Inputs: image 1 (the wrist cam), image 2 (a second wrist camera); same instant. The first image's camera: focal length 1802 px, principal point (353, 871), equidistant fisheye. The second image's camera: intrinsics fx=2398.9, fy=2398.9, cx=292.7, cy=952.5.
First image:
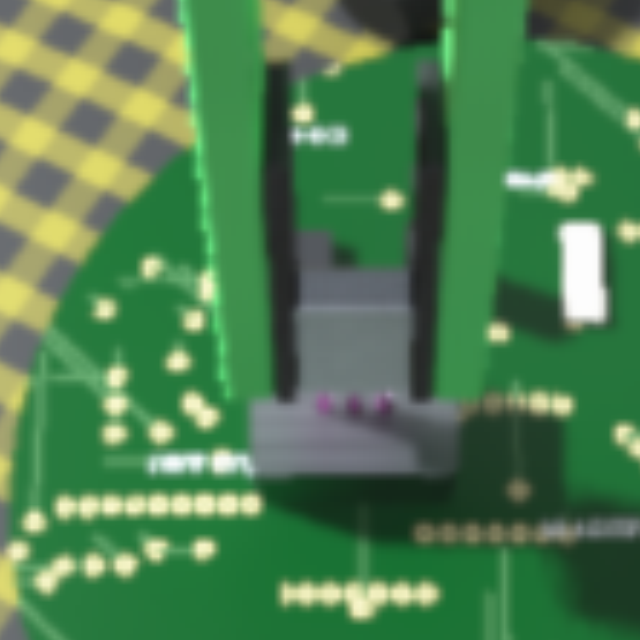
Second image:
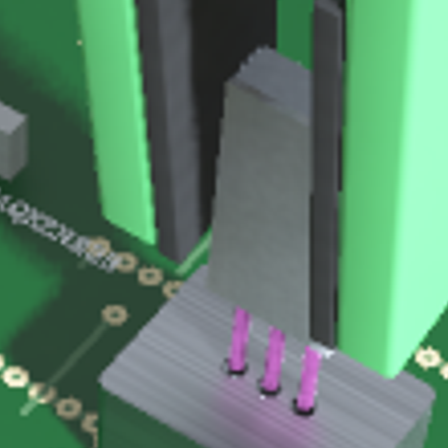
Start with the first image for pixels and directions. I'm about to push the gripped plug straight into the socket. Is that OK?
Yes. It's lined up and straight, so slide it straight in.
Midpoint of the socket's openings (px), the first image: (354, 405)
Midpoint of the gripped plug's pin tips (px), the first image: (354, 406)
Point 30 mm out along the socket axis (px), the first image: (354, 248)
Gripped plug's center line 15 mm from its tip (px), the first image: (354, 335)
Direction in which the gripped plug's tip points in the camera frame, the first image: [0.00, 0.13, 0.99]
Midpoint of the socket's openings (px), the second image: (268, 387)
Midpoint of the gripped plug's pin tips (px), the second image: (270, 383)
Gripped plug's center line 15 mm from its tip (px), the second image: (295, 209)
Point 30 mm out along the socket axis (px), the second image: (323, 1)
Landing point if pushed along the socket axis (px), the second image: (270, 385)
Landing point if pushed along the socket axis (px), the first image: (354, 407)
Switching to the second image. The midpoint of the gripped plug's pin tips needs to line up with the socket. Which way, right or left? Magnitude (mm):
0 mm
